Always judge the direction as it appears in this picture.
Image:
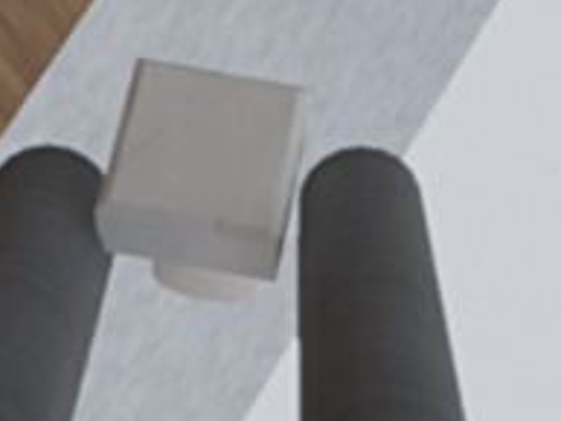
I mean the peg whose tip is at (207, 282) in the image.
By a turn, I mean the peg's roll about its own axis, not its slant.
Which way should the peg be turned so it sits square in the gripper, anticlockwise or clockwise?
anticlockwise

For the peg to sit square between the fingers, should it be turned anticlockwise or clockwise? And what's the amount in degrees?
10° anticlockwise
